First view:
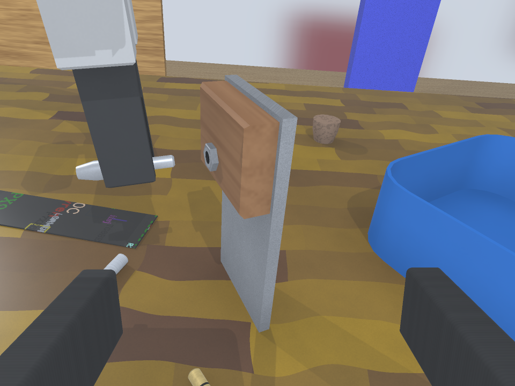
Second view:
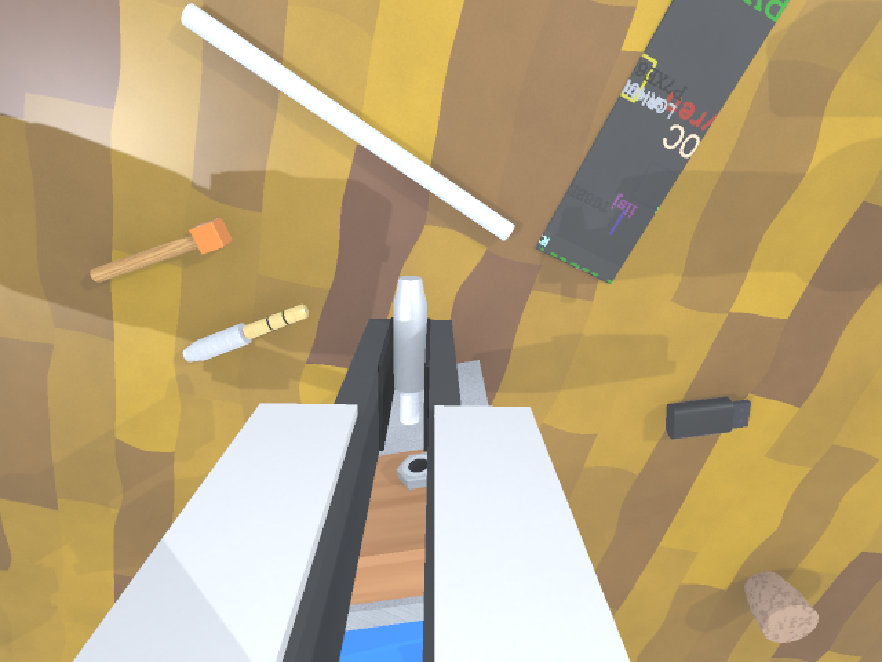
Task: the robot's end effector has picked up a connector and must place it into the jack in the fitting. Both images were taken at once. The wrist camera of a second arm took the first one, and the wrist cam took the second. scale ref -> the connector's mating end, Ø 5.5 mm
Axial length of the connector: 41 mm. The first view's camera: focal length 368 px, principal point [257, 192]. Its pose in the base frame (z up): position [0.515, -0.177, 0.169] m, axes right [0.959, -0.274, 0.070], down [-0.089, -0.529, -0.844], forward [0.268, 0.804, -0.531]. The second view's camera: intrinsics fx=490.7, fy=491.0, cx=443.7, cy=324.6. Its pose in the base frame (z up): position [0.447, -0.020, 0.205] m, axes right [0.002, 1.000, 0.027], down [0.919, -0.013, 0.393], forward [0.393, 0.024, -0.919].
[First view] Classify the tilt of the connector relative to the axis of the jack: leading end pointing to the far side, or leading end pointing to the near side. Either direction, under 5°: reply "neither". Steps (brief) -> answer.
If it were straight, the connector would be seen about 79° from end-on
It's seen about 90° from end-on
Its rear end leans 90 - 79 = 11° to the far side, so its leading end points to the near side
So: Near side
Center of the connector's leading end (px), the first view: [174, 160]
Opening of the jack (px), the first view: [207, 157]
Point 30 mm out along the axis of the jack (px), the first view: [140, 166]
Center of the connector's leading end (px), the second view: [409, 422]
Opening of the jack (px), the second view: [418, 465]
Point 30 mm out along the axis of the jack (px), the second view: [398, 375]
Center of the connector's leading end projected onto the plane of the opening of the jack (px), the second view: [419, 466]
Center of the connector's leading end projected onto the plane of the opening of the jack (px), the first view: [207, 156]
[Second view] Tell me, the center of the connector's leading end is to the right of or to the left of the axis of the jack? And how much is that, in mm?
Right, 0.2 mm
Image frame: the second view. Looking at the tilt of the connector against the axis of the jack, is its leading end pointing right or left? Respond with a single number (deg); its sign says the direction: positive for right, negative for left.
-11
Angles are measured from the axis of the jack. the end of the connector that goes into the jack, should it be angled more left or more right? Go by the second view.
right
